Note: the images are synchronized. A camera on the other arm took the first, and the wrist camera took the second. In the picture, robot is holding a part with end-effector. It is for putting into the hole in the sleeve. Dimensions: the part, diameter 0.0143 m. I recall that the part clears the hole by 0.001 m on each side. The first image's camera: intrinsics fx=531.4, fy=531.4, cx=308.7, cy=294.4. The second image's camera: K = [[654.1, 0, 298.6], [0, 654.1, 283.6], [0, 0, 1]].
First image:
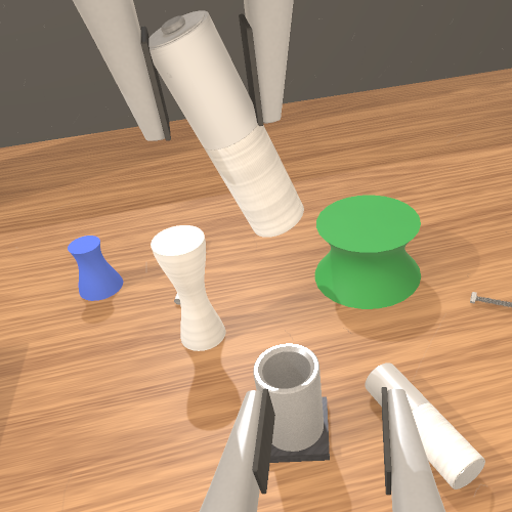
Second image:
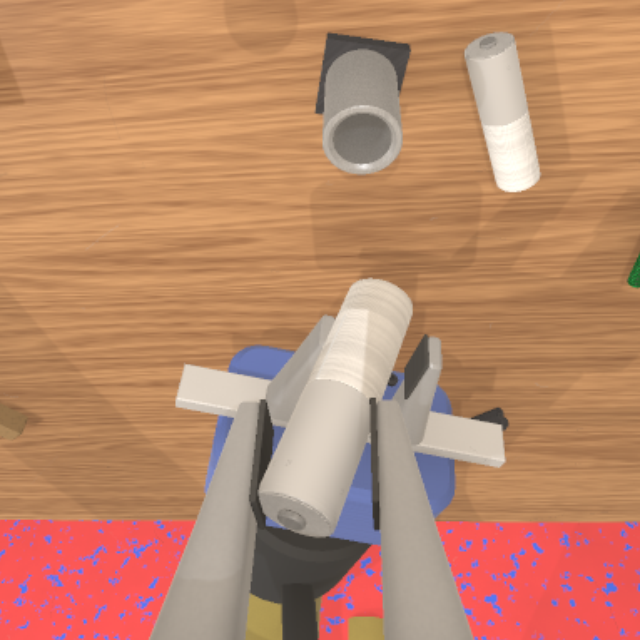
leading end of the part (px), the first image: [278, 218]
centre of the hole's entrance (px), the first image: [286, 366]
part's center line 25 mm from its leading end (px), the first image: [234, 136]
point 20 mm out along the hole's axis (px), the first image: [280, 323]
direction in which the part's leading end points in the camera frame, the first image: [0.37, 0.64, 0.67]
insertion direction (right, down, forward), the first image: [0.06, 0.76, 0.65]
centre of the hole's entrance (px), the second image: [362, 142]
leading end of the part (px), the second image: [380, 301]
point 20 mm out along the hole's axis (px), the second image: [363, 186]
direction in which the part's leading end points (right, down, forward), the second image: [0.37, -0.69, 0.62]
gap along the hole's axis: 58 mm
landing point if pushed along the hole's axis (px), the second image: [373, 147]
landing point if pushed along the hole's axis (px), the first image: [296, 368]
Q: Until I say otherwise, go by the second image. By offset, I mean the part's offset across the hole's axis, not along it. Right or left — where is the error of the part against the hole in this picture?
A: Right
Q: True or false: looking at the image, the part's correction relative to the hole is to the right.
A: False
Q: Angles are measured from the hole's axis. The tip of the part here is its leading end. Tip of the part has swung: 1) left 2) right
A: 2
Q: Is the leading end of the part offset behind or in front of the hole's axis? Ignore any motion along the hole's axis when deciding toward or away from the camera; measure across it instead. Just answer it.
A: behind
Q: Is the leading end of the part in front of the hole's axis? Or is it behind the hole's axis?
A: behind
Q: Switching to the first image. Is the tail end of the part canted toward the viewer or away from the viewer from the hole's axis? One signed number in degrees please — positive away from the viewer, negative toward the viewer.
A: -3
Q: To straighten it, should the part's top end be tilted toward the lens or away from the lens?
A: Away from the lens, 3 degrees.
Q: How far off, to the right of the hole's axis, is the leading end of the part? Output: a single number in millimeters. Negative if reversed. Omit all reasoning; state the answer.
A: 3
